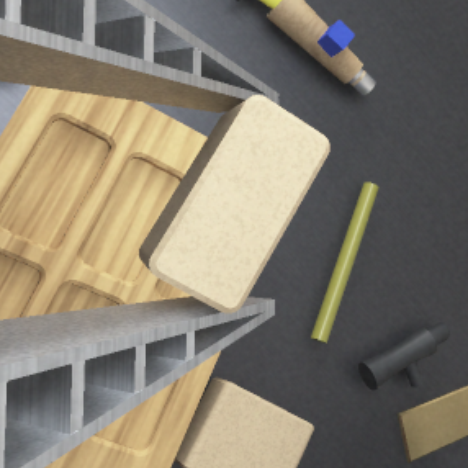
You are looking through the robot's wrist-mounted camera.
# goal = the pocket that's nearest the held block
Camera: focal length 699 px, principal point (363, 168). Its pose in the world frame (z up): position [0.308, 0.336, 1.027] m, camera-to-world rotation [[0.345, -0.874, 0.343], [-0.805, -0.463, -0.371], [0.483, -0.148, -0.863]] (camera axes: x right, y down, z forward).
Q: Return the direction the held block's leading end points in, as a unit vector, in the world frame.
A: [0.16, -0.07, -0.99]

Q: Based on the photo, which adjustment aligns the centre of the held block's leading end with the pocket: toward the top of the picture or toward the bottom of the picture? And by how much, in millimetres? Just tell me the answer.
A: Up, 3.0 mm

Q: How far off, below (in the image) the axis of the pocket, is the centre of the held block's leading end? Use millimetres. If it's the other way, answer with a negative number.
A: 3.0

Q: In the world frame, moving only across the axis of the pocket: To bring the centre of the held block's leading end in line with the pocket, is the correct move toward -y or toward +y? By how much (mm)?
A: +y, 2.1 mm

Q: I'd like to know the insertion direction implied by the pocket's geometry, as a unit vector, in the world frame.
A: [0.00, 0.00, -1.00]

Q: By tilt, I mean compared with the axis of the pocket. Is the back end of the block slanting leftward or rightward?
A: It slants leftward.

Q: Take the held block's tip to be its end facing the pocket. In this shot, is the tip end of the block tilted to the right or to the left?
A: It's tilted to the right.

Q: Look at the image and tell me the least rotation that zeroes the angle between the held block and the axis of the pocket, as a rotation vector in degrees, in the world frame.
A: [4, 9, 0]

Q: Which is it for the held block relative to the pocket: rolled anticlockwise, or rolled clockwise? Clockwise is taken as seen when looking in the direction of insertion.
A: Clockwise

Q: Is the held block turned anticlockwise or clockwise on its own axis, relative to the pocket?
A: Clockwise

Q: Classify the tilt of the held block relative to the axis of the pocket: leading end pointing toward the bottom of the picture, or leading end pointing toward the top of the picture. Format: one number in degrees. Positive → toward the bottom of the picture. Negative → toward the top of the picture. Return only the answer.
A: -7

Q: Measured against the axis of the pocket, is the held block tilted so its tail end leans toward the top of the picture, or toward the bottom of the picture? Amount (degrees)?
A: Down, 7 degrees

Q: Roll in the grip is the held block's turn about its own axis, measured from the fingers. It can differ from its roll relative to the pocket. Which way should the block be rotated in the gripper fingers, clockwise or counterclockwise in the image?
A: Counterclockwise

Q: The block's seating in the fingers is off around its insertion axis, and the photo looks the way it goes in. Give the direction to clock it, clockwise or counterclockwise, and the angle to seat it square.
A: counterclockwise, 30°
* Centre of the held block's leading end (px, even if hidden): (217, 202)
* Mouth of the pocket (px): (135, 218)
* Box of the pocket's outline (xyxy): [77, 152, 187, 285]
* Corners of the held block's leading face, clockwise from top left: (227, 115), (288, 153), (207, 291), (140, 255)
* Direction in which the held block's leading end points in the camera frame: [-0.36, 0.04, 0.93]

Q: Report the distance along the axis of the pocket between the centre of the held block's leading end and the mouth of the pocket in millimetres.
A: Can't tell exactly when looking along the axis: about 57 to 78 mm. A look from the side would settle it.
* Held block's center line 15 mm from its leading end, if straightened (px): (246, 192)
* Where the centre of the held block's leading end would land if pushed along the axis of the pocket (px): (138, 229)
